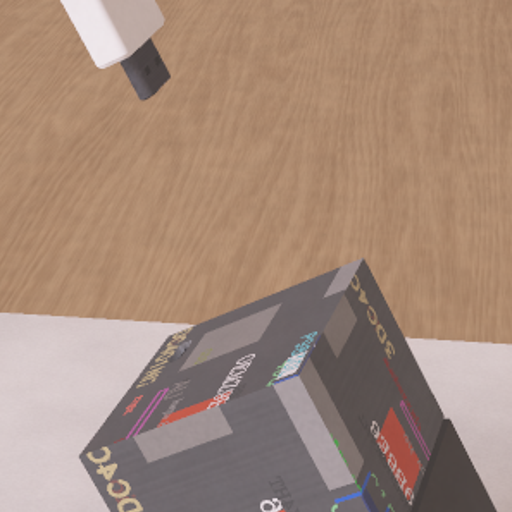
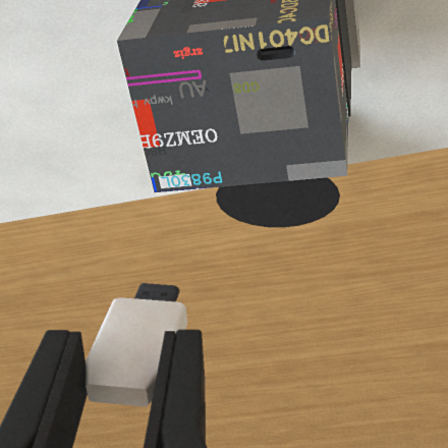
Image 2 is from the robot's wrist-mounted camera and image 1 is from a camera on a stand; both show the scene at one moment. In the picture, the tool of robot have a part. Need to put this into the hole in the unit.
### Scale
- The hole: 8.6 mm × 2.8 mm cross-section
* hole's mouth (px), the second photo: x=275, y=53
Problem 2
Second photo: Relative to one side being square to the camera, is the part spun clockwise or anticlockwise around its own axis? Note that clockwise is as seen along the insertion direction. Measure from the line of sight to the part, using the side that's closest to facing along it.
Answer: anticlockwise
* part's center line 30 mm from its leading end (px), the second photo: x=117, y=395
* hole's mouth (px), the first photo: x=180, y=351
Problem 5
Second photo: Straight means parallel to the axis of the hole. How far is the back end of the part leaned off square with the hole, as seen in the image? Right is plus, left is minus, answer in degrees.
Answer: -3°
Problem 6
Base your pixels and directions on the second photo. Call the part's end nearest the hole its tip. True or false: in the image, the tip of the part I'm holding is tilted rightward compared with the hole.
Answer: True
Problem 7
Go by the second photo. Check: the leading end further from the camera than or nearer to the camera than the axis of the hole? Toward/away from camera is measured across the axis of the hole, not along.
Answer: further
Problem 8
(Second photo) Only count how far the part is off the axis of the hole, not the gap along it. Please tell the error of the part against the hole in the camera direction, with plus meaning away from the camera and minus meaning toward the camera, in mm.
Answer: +36 mm
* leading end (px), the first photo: x=156, y=89
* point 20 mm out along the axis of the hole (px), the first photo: x=124, y=251
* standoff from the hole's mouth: 45 mm
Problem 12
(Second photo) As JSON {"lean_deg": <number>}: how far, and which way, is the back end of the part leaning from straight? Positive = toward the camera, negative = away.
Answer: {"lean_deg": -3}
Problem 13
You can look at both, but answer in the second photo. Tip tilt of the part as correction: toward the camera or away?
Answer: As correction, the tip should be tilted 3° away from the camera.
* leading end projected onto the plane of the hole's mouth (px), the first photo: x=296, y=353
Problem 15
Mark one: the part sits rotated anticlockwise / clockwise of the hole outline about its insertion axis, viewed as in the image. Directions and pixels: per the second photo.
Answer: clockwise
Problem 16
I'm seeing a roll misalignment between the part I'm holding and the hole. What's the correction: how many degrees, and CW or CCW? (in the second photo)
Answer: 7° CCW
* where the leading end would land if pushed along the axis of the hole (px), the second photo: x=193, y=177
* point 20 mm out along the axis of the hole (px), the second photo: x=268, y=91
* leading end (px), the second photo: x=159, y=288
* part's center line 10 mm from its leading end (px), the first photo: x=123, y=27
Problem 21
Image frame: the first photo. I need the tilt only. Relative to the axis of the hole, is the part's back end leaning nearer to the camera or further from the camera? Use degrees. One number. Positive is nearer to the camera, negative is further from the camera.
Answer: 5
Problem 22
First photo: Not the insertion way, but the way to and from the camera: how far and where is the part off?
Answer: 34 mm too close to the camera
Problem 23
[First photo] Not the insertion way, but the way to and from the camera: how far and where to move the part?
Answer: 34 mm farther from the camera
